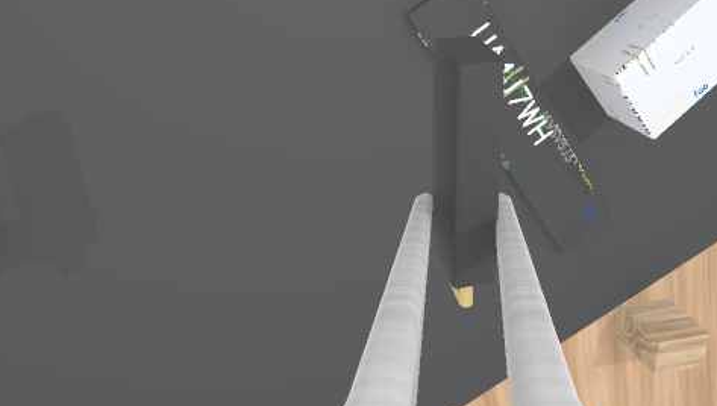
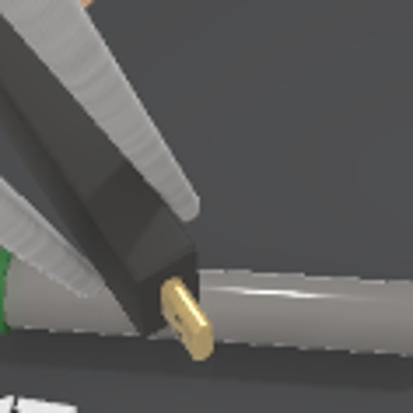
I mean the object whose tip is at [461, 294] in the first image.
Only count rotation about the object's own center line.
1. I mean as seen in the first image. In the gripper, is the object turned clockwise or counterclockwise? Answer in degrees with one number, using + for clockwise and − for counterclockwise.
-17

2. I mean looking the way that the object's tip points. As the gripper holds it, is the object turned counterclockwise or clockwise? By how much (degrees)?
17 deg counterclockwise
